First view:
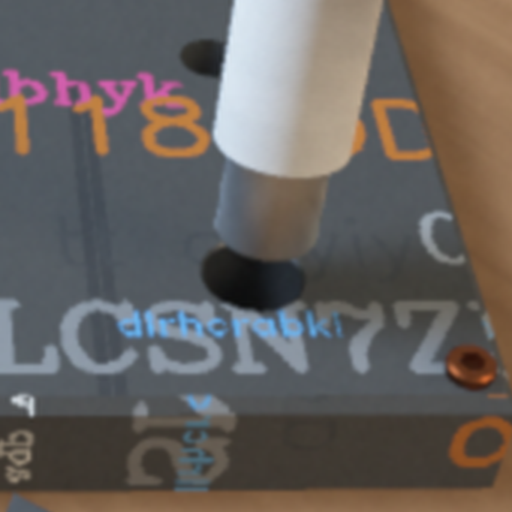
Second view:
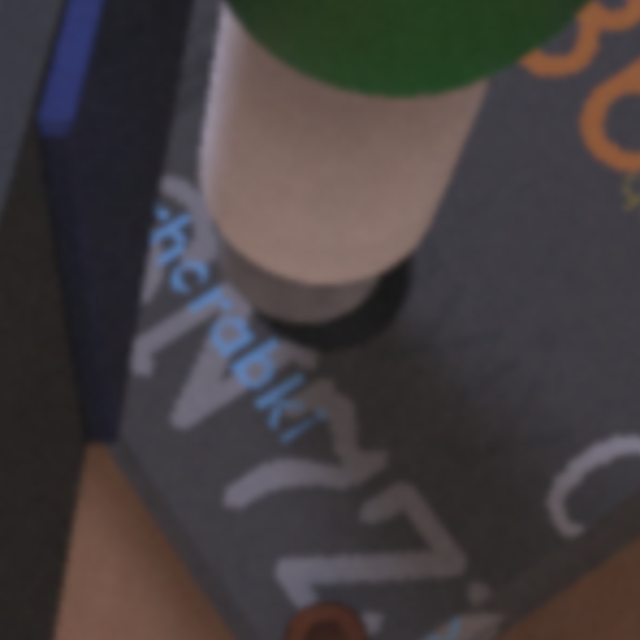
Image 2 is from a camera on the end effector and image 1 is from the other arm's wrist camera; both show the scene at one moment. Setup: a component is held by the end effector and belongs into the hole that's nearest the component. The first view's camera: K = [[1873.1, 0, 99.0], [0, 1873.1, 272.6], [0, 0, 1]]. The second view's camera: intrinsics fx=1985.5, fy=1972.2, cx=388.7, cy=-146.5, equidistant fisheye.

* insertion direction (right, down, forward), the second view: [0.02, 0.50, 0.86]
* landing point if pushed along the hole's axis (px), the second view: [306, 282]
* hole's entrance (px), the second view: [327, 268]
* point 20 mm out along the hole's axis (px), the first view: [275, 157]
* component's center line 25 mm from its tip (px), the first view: [297, 57]
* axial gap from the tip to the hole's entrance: 9 mm
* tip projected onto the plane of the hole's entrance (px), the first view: [255, 285]
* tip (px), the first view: [265, 234]
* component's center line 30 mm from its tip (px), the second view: [351, 61]

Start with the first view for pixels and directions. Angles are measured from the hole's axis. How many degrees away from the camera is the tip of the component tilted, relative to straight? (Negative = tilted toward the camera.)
-10°

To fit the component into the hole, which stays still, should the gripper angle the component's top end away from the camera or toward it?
Angle the top end 10 degrees toward the camera.

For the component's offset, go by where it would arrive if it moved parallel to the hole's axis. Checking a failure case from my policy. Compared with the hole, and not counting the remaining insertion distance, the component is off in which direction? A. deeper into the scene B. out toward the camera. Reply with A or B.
B

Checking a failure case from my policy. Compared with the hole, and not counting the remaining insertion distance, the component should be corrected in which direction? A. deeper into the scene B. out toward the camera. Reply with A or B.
A
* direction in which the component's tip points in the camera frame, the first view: [-0.11, 0.83, 0.55]
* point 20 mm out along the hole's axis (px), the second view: [314, 180]
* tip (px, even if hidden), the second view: [300, 246]
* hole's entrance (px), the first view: [252, 274]

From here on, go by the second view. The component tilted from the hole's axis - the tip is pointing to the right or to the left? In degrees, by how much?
left, 10 deg

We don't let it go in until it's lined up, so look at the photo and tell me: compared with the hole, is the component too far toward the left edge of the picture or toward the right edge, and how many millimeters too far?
Toward the left edge, 2 mm

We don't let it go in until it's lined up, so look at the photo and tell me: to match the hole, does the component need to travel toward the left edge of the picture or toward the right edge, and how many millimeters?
Toward the right edge, 2 mm
